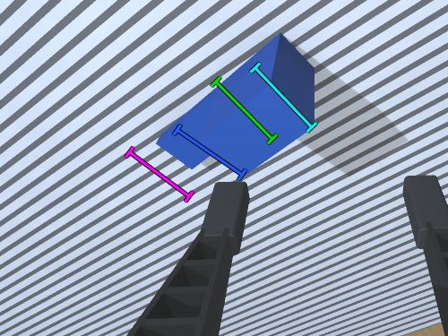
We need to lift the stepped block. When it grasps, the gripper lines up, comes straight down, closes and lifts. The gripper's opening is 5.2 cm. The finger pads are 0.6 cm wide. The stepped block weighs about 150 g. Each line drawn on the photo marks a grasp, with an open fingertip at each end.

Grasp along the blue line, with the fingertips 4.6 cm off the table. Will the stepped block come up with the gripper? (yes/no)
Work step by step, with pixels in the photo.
Open fingertips: (177, 129) and (242, 174)
Way in: clear.
Between the pads: nothing. They close 1.6 cm to the side of it.
Answer: no
